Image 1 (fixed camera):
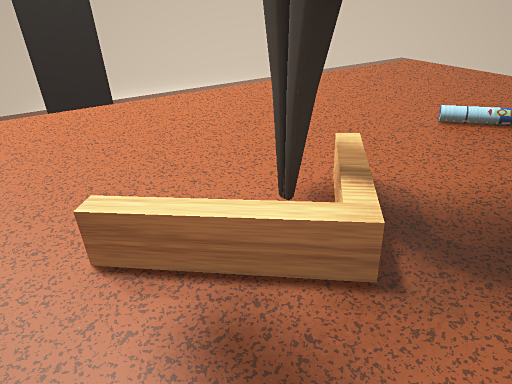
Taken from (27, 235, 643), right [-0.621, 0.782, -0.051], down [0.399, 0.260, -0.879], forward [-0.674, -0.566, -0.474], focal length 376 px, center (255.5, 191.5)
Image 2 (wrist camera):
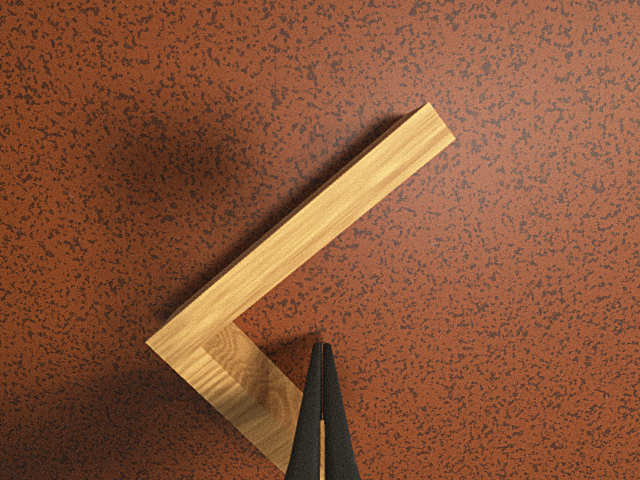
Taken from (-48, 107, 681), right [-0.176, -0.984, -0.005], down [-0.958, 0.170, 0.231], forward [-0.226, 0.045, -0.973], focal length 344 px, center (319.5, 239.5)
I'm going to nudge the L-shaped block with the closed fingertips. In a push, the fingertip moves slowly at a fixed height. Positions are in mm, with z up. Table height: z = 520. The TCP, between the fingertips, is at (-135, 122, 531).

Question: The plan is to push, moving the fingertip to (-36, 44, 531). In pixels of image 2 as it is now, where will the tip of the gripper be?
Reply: (468, 99)

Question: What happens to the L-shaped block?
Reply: It slides along with almost no turn.
